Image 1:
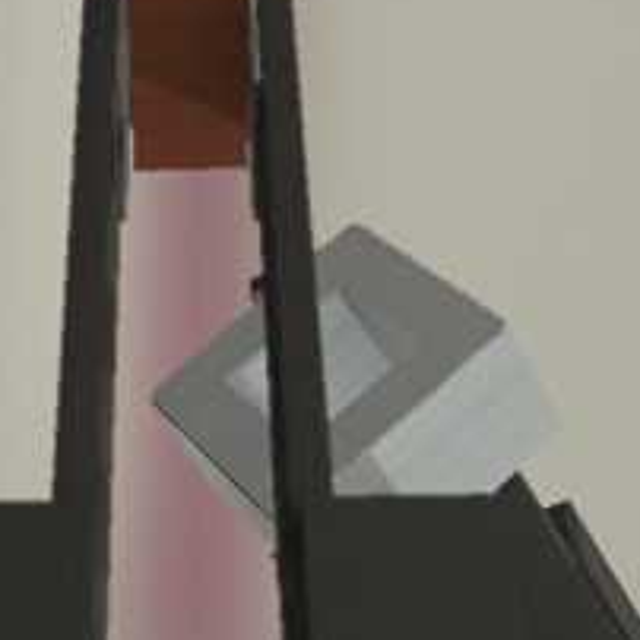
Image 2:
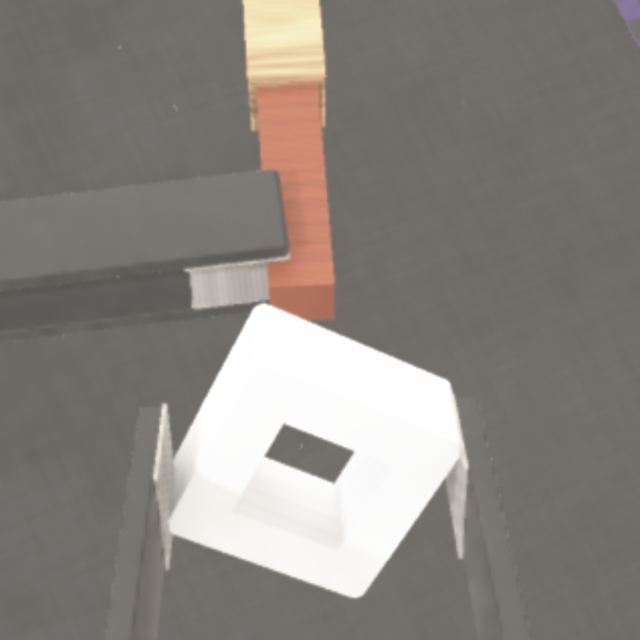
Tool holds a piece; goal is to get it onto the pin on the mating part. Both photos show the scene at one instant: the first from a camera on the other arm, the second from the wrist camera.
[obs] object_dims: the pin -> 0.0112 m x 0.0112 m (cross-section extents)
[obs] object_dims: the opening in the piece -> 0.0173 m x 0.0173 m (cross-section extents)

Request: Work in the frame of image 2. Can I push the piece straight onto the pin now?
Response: Not yet. Swing the piece's tail end 28° away from the camera, pivoting on its leading end. Roll it 28° counterclockwise, as seen from its tail end. Shift the piece 14.0 mm away from the camera. Then push it straight on.
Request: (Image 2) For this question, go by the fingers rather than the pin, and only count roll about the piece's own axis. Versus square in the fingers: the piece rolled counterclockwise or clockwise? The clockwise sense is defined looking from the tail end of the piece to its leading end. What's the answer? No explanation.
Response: clockwise
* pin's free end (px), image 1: x=188, y=136
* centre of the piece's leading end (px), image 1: x=319, y=360
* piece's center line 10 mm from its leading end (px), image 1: x=359, y=420
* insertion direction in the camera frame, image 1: [0.00, -0.84, -0.55]
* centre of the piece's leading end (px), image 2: x=309, y=424
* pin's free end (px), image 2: x=301, y=303
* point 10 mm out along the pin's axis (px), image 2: x=305, y=353
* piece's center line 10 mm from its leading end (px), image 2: x=311, y=464
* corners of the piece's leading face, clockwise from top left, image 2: x=258, y=300, x=453, y=382, x=354, y=532, x=170, y=464
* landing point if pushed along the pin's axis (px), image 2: x=297, y=257
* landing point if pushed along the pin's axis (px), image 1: x=327, y=135
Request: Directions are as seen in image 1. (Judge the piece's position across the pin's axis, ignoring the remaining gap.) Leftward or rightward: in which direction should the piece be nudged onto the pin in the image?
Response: Leftward
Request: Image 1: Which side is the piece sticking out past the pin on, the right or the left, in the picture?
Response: right
